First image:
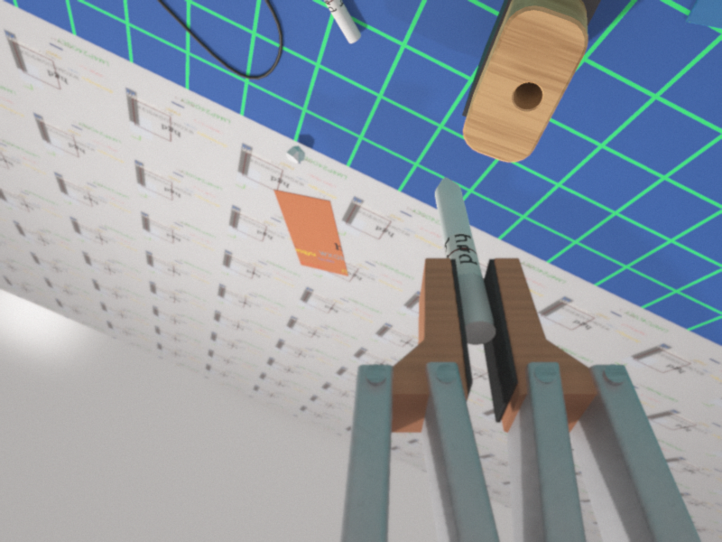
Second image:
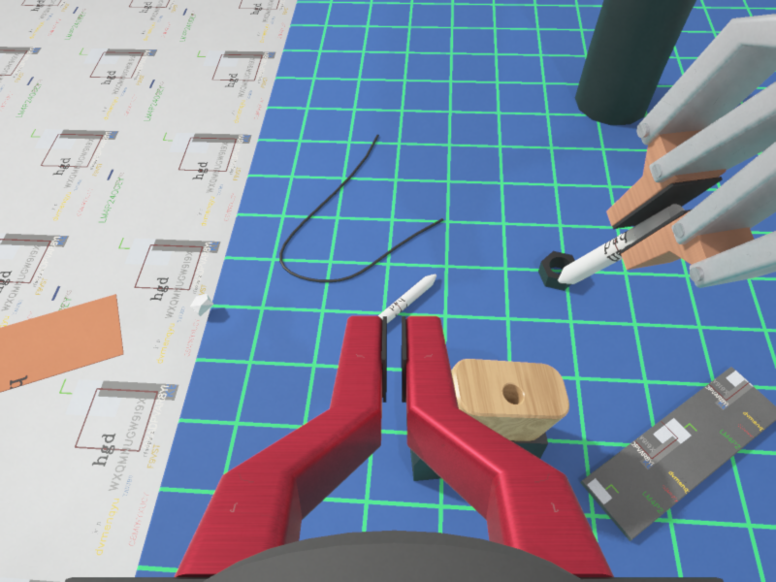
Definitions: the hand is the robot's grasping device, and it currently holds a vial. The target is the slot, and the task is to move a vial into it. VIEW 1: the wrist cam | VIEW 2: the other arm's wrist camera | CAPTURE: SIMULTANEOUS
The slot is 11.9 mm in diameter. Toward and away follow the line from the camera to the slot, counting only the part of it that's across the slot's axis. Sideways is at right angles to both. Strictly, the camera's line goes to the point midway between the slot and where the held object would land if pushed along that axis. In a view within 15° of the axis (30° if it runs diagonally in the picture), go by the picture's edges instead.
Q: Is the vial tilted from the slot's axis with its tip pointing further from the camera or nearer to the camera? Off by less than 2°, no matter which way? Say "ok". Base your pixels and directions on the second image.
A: further
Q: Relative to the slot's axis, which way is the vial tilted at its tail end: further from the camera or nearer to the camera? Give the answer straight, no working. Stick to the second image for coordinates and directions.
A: nearer
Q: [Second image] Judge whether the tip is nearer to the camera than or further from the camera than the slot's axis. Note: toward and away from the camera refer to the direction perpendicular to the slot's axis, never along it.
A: further
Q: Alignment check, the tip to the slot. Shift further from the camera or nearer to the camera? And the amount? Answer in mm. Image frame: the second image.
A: nearer, 10 mm
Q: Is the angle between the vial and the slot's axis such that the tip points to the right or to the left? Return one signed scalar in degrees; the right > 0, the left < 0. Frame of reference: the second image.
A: -14
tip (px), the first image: [445, 180]
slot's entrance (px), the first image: [527, 96]
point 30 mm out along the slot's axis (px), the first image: [523, 129]
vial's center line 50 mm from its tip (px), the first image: [466, 279]
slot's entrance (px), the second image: [513, 393]
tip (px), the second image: [560, 280]
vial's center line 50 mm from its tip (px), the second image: [638, 237]
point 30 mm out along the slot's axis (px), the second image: [540, 367]
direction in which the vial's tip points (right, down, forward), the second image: [-0.36, 0.32, 0.88]
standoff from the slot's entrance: 72 mm
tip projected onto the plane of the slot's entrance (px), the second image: [495, 356]
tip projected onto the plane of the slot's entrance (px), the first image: [472, 92]
